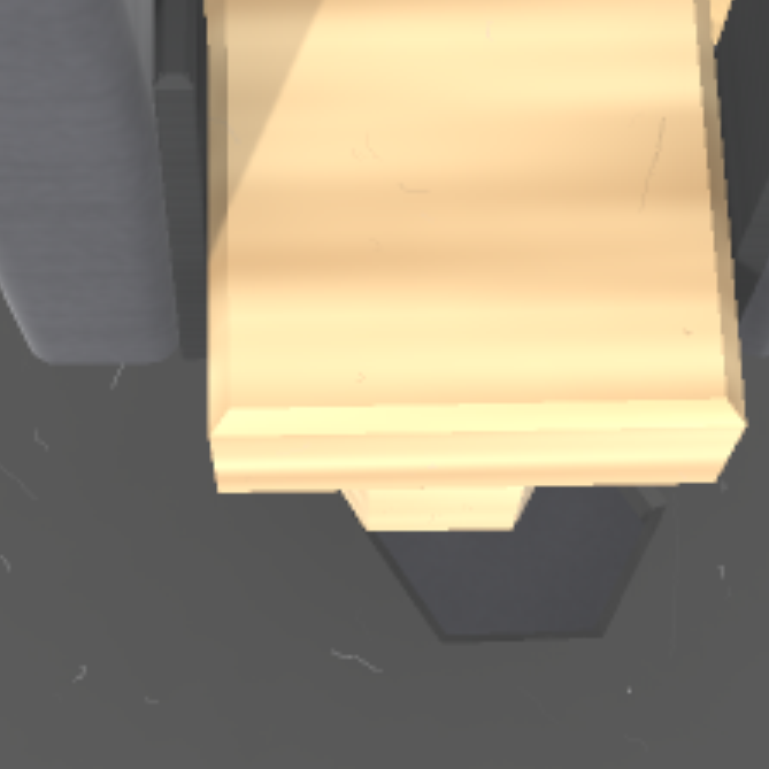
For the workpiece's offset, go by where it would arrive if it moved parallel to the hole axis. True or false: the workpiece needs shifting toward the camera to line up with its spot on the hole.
True

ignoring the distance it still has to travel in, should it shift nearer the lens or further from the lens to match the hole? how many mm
nearer the lens, 2.3 mm

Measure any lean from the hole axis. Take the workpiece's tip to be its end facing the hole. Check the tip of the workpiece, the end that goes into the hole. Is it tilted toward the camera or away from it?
Away from it

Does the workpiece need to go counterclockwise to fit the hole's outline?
Yes

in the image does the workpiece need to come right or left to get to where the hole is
right

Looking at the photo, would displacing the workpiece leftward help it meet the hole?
No

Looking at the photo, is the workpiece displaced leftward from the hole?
Yes
